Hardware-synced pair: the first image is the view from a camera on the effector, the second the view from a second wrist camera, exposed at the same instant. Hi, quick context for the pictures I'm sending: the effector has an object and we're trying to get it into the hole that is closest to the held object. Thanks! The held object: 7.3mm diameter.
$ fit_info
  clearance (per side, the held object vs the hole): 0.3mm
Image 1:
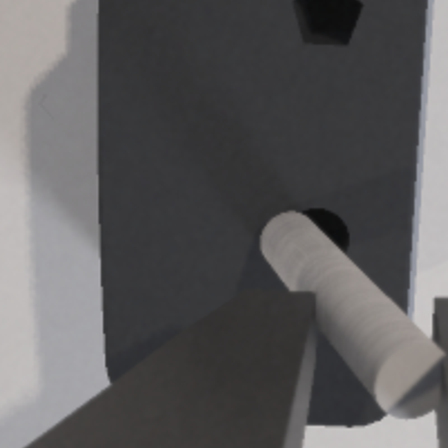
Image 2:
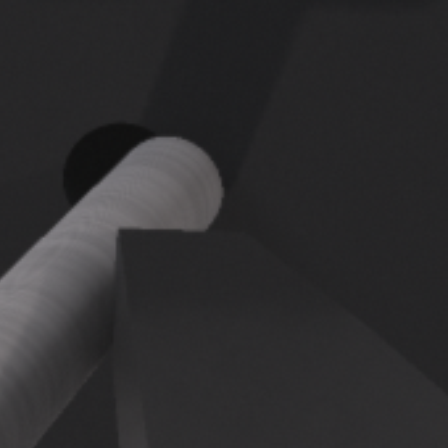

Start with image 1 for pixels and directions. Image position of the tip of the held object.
(289, 240)
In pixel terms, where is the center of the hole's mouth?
(317, 238)
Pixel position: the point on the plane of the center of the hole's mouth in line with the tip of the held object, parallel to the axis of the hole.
(290, 237)
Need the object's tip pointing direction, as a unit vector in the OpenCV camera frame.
[-0.40, -0.24, 0.88]
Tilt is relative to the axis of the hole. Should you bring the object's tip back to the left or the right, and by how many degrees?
The right, 20°
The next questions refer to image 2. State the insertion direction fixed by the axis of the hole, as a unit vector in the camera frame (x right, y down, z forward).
[-0.06, -0.25, 0.97]
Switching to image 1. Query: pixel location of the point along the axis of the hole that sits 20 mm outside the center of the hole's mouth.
(304, 297)
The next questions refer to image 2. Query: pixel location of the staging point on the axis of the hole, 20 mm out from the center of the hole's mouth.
(135, 293)
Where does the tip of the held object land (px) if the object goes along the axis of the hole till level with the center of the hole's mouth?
(169, 180)
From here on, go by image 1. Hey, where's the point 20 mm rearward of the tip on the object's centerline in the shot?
(339, 297)
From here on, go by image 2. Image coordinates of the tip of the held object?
(170, 187)
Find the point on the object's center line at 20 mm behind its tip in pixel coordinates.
(73, 295)
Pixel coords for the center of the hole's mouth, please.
(120, 177)
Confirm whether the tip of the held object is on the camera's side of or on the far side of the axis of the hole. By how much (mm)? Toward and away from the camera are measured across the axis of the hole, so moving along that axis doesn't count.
0.8 mm to the far side
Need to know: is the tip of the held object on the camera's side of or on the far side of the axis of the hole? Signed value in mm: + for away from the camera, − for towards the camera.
+0.8
